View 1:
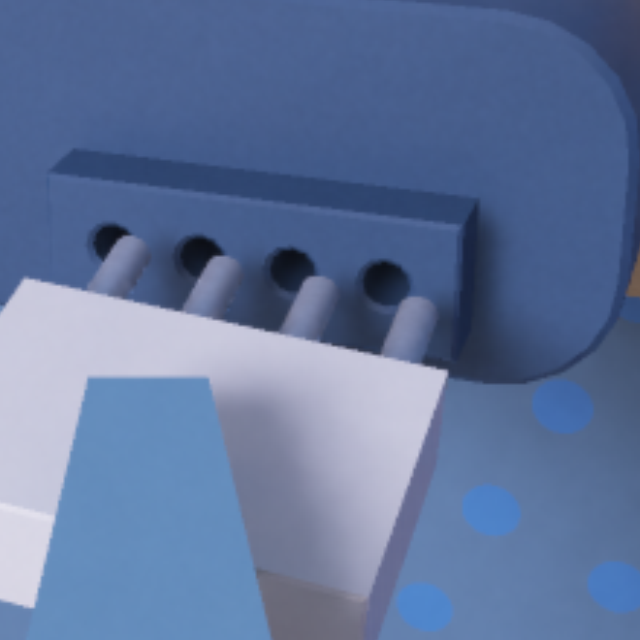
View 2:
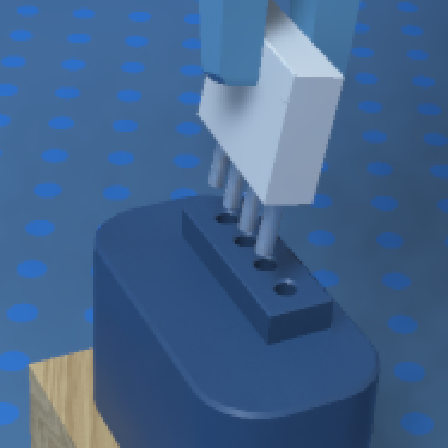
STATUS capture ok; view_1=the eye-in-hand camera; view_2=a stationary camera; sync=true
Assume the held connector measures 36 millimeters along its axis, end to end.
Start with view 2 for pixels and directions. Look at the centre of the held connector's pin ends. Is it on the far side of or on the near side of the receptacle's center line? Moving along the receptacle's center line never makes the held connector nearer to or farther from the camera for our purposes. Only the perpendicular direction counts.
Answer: Far side
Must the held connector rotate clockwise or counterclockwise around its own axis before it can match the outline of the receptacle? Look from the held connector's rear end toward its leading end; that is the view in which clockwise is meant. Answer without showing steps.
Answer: Counterclockwise
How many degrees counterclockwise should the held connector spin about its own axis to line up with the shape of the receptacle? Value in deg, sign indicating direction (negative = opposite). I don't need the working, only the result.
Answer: 5
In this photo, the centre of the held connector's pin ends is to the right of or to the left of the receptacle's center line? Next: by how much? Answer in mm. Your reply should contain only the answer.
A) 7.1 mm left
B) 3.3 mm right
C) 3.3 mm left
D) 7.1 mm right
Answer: C
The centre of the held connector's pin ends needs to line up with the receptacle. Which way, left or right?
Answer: Right
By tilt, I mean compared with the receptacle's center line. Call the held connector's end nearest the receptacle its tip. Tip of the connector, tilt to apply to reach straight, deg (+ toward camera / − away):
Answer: -5°
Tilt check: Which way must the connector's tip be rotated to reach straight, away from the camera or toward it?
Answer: The tip must be rotated 5° away from the camera.
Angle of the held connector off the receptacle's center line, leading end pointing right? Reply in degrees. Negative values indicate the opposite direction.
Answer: -8
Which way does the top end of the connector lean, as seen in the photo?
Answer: Right
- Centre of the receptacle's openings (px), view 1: (245, 267)
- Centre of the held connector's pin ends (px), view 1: (272, 281)
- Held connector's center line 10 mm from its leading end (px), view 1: (236, 353)
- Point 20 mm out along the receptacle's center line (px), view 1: (165, 373)
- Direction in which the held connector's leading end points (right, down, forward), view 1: [0.33, -0.52, 0.79]
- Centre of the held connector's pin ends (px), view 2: (239, 216)
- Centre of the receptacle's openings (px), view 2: (255, 251)
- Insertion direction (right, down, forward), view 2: [-0.09, 0.87, 0.49]
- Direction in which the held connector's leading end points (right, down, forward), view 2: [-0.23, 0.89, 0.40]
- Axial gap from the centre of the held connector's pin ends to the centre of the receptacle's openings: 5.3 mm
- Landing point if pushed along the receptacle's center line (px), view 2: (237, 241)
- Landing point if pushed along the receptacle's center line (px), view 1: (291, 255)
